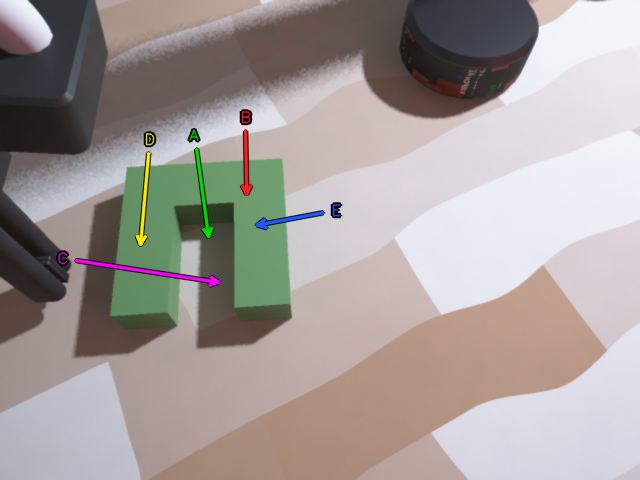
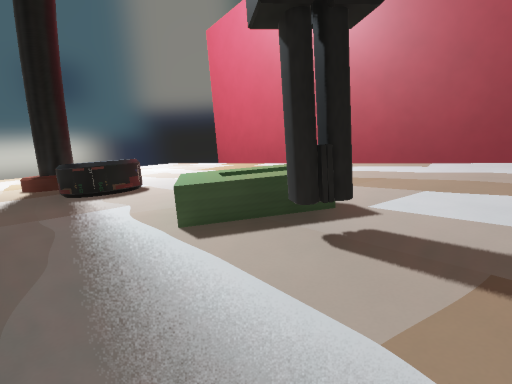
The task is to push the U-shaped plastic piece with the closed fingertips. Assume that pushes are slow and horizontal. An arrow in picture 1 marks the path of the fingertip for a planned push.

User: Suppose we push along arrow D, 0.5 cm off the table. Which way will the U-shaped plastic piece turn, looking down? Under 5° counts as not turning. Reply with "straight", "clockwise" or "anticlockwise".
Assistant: anticlockwise
